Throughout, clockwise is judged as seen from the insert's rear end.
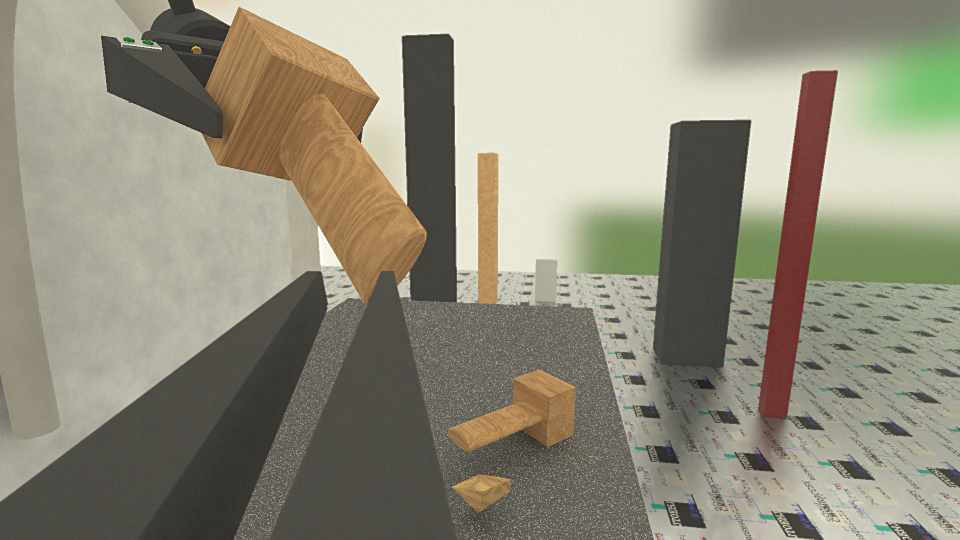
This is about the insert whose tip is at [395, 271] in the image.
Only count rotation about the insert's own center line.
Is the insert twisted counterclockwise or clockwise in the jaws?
Counterclockwise

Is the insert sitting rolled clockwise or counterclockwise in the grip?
Counterclockwise
